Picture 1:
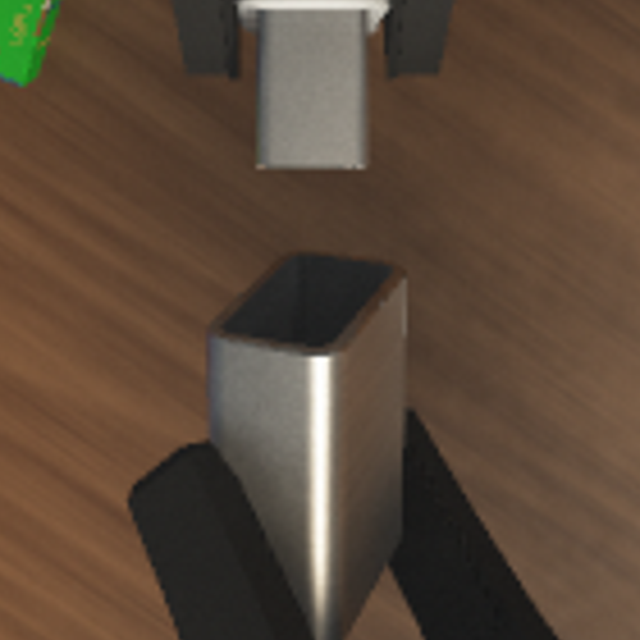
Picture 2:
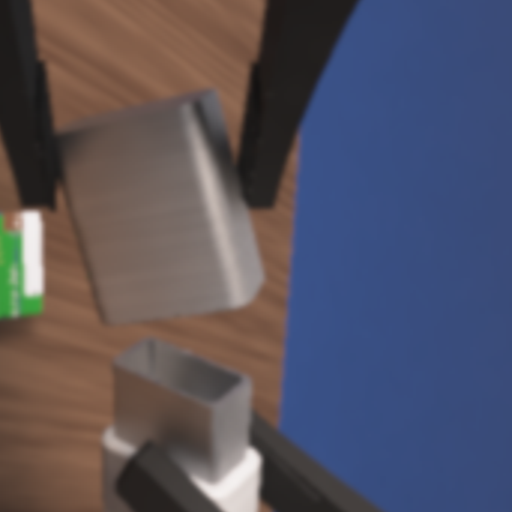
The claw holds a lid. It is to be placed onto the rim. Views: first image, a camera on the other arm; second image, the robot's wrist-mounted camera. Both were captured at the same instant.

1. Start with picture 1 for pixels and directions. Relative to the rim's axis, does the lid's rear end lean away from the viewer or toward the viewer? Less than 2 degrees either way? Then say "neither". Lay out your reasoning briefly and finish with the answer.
If it were straight, the lid would be seen about 94° from end-on
It's seen about 113° from end-on
Its rear end leans 113 - 94 = 19° away from the viewer, so its leading end points toward the viewer
Final answer: away

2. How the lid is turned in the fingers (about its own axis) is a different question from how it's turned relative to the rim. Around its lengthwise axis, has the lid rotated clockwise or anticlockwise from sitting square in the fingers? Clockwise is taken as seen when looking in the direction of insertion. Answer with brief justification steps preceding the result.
Across its leading end, its midline runs from [245, 287] to [379, 307]
Square in the fingers, that would run from [257, 279] to [368, 315]
So it's rolled about 19° clockwise
Final answer: clockwise

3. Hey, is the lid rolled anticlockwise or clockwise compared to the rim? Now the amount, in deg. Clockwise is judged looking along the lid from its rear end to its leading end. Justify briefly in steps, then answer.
Across its leading end, its midline runs from [245, 287] to [379, 307]
Matched to the rim, that would run from [240, 296] to [382, 297]
So it's rolled about 21° anticlockwise
Final answer: anticlockwise, 21 degrees

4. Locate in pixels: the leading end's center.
[311, 296]

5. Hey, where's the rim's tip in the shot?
[309, 167]

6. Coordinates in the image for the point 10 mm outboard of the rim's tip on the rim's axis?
[309, 261]

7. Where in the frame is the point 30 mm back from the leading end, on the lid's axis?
[309, 549]

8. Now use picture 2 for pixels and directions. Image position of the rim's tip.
[181, 370]

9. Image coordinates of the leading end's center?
[182, 301]

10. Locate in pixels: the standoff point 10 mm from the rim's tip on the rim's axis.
[182, 319]

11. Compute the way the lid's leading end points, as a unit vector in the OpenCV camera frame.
[0.26, 0.95, 0.19]

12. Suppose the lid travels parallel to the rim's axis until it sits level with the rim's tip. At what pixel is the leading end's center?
[181, 371]

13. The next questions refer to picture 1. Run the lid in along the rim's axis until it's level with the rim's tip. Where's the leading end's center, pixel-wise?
[312, 167]

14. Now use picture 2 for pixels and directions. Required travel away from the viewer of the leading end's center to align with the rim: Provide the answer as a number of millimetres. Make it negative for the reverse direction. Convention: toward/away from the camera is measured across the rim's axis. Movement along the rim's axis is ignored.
0.3

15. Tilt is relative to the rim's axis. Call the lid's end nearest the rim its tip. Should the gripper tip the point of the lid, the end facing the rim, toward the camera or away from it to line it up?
Away from it
